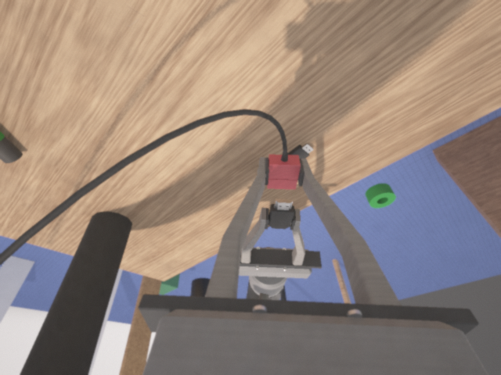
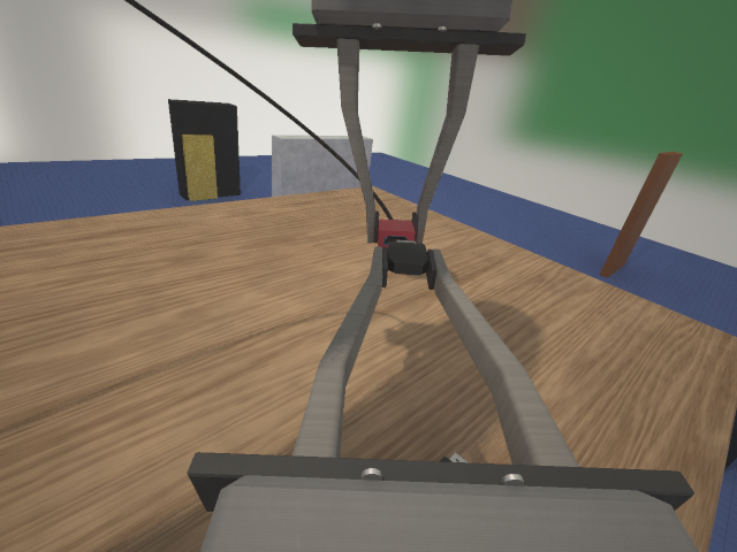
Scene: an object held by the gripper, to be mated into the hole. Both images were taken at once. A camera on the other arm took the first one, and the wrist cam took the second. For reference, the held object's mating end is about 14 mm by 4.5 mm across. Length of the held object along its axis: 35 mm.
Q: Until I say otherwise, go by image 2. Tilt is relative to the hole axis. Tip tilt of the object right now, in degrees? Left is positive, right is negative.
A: -2°

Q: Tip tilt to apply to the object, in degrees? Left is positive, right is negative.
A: +2°

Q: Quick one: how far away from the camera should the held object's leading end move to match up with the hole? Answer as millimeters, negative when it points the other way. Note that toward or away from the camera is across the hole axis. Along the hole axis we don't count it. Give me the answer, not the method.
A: 2.8

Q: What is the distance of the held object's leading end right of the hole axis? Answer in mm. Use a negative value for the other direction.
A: 4.9

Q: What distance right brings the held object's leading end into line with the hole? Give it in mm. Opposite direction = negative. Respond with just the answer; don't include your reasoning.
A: -4.9

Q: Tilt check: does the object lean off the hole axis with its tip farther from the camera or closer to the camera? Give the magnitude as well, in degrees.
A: 1° farther
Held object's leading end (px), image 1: [284, 201]
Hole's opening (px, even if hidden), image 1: [281, 183]
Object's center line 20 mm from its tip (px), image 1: [280, 216]
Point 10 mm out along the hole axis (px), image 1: [279, 192]
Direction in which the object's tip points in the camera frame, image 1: [0.05, -0.71, -0.71]
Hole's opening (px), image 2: [396, 240]
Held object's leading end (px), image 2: [405, 244]
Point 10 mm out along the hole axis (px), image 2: [397, 246]
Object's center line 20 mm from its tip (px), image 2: [406, 257]
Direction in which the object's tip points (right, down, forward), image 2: [0.05, -0.42, 0.90]
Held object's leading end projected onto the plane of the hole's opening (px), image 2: [403, 234]
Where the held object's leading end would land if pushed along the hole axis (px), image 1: [286, 187]
